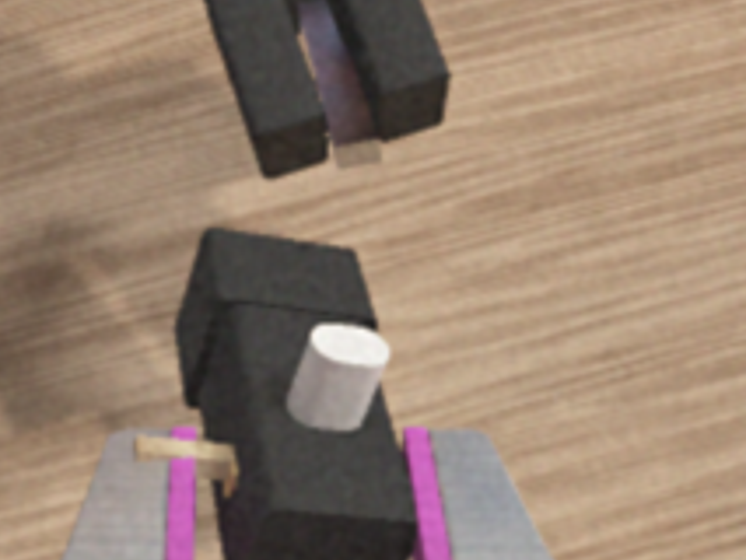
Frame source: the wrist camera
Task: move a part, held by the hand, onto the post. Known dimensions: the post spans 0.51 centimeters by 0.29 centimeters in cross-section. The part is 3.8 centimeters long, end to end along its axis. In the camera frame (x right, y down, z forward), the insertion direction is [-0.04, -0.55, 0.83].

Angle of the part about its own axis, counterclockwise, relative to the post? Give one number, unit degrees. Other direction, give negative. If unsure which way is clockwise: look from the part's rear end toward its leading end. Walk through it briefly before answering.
Across its leading end, its midline runs from (187, 279) to (338, 300)
Matched to the post, that would run from (186, 306) to (341, 274)
So it's rolled about 25° clockwise
So: -25
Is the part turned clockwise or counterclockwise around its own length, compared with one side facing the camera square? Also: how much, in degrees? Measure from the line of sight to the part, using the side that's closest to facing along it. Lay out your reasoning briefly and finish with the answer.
Across its leading end, its midline runs from (187, 279) to (338, 300)
Square to the camera, that would run from (186, 307) to (341, 273)
So it's rolled about 25° clockwise
So: clockwise, 25 deg
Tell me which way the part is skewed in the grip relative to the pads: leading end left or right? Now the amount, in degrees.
left, 7 deg
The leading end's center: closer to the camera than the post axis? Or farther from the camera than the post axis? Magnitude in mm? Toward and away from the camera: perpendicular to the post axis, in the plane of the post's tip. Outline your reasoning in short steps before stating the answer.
Leading end at (263, 290), post at (358, 154)
Gap along the axis ≈ 21.3 mm
Pushed straight on, it lands at (252, 199)
Its miss has a component of 22.0 px farther from the camera
Scale that way ≈ 7.9 px/mm
Offset = 22.0 / 7.9 = 2.8 mm
So: farther, 2.8 mm
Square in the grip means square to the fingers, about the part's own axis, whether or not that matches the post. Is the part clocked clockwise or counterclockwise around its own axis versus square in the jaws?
clockwise
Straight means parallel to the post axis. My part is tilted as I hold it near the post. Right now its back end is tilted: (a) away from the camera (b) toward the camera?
a
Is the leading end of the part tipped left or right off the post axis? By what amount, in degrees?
left, 2 deg
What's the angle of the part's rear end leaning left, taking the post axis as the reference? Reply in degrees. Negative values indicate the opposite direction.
-2
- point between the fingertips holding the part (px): (298, 451)
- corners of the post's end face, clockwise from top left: (334, 147), (378, 139), (382, 162), (338, 170)
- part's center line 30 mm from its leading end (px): (310, 503)
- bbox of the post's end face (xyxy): [334, 139, 382, 170]
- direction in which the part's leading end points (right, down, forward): [-0.11, -0.67, 0.74]
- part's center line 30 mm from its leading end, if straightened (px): (286, 464)
